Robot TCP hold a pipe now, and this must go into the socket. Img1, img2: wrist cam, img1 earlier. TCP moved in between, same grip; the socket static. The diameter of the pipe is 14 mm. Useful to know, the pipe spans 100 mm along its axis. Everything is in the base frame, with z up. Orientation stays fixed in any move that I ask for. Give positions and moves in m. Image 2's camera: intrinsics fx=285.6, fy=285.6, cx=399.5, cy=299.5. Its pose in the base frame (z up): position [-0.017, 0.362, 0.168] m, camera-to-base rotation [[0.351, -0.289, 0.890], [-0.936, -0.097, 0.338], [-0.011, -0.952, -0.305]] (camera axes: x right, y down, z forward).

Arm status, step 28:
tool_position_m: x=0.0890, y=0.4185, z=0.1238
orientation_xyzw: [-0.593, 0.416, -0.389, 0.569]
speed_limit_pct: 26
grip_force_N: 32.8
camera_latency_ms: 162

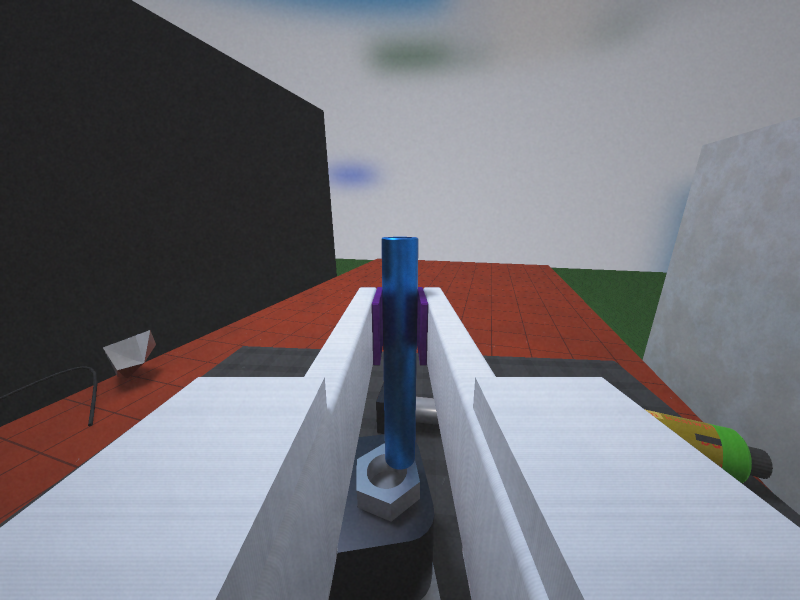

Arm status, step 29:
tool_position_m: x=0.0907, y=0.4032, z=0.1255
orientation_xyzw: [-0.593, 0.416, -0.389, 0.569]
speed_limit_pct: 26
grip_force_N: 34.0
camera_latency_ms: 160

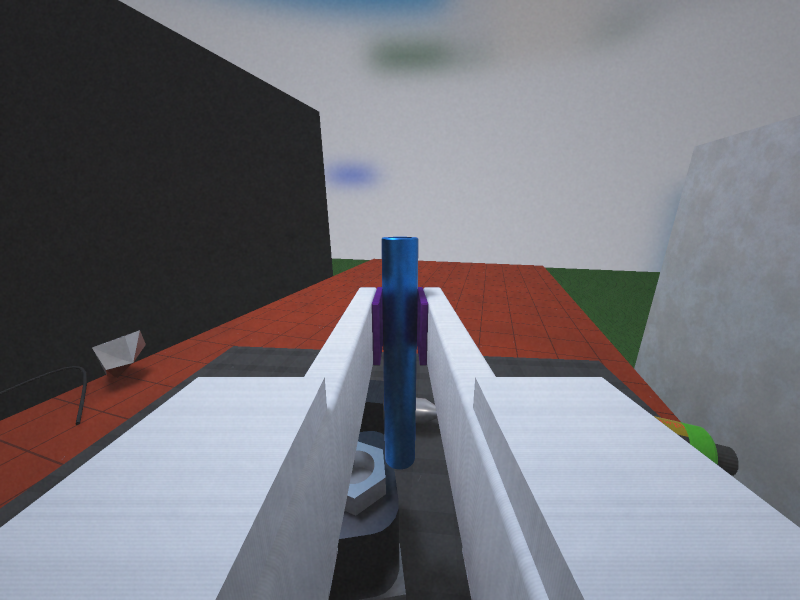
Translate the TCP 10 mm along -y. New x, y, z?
x=0.0907, y=0.3932, z=0.1255
